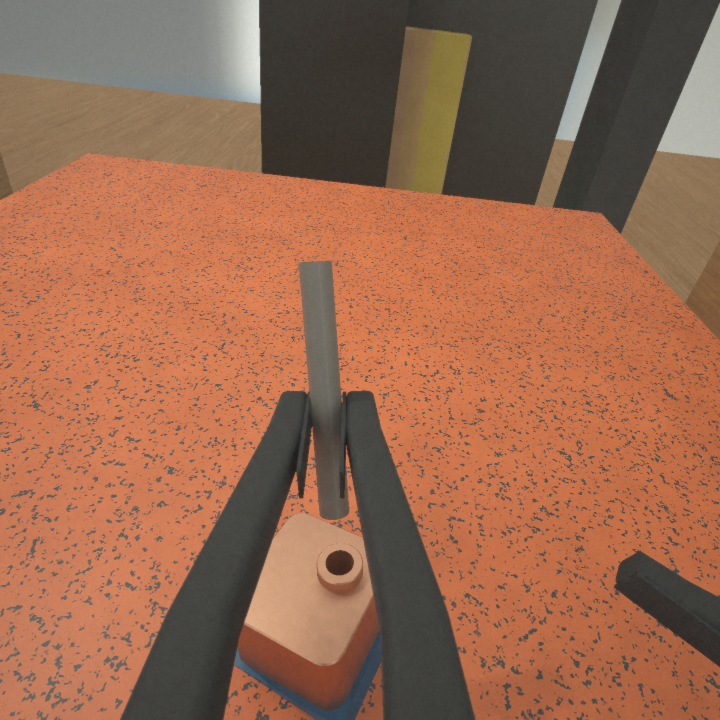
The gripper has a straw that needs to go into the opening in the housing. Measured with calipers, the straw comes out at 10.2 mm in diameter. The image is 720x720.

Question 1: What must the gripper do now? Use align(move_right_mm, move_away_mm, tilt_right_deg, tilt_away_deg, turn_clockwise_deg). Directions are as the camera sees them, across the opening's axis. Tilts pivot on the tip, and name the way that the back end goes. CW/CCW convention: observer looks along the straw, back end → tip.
align(1.0, 4.3, 1, -21, 0)
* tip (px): (334, 512)
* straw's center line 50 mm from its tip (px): (323, 370)
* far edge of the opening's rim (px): (339, 550)
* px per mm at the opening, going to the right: 2.6
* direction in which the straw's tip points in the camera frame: [0.06, 0.98, 0.21]
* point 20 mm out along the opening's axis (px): (338, 529)
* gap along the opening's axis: 34.5 mm
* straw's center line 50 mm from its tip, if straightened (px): (328, 395)
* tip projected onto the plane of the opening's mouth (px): (337, 572)
